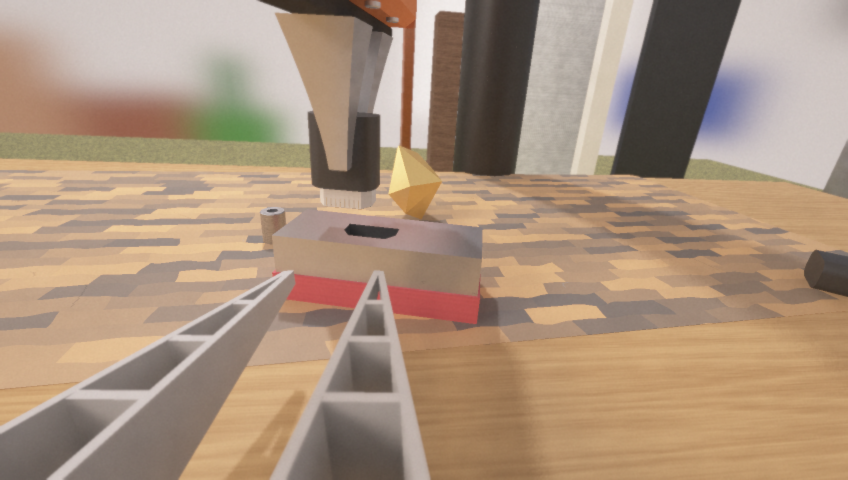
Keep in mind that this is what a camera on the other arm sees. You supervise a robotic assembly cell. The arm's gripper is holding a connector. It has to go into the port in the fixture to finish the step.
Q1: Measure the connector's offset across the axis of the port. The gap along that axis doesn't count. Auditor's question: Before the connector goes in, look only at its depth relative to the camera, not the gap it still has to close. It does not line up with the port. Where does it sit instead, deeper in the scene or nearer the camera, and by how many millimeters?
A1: Deeper in the scene, 4.3 mm
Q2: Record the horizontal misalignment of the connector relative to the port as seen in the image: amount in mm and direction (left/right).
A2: 10.0 mm left
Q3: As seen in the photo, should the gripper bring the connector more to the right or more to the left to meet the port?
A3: It should bring it more to the right.
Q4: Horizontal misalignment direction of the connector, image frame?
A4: left
